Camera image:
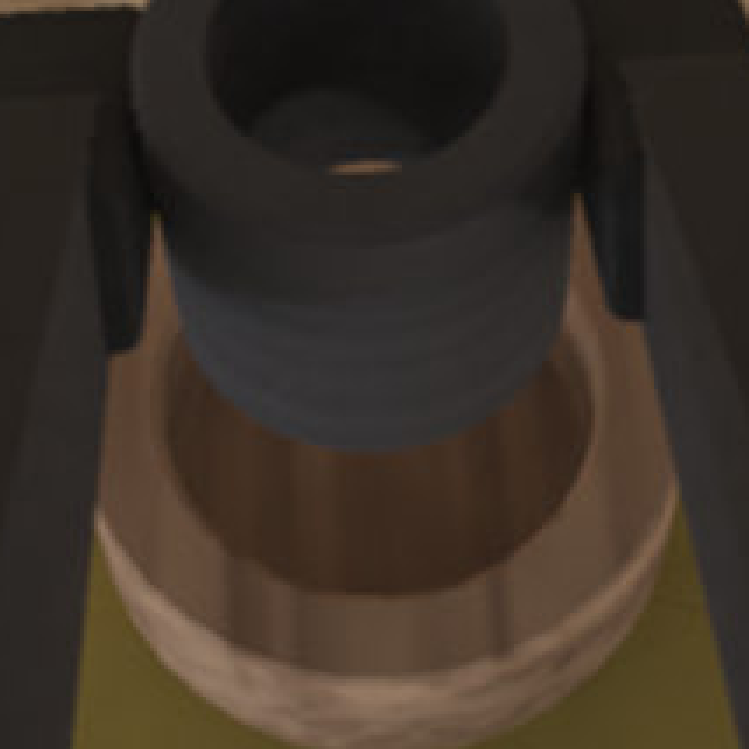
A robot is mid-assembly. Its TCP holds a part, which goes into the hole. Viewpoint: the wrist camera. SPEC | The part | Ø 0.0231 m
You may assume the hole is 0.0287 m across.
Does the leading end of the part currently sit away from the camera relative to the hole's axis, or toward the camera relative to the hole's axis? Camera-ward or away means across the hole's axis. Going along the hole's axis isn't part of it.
toward

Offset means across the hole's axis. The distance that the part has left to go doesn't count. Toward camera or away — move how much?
2.2 mm away from the camera.
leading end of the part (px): (371, 271)
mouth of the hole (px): (377, 383)
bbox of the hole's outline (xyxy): [163, 201, 596, 590]
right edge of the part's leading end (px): (567, 259)
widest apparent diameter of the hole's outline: 435 px
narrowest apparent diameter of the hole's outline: 387 px
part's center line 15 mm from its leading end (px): (361, 123)
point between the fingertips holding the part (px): (357, 62)
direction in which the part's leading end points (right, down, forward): [0.05, 0.62, 0.78]
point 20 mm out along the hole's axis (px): (366, 218)
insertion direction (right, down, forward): [0.05, 0.62, 0.78]
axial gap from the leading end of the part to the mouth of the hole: 17.6 mm
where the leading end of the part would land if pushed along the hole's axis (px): (380, 413)
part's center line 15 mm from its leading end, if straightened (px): (361, 123)
